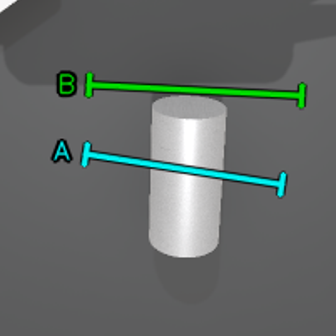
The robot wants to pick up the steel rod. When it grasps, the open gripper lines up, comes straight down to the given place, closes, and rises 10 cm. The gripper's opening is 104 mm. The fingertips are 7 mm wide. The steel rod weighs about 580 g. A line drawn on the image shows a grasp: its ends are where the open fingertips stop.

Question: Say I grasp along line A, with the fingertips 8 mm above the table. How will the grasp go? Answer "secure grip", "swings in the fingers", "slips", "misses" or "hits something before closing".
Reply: secure grip
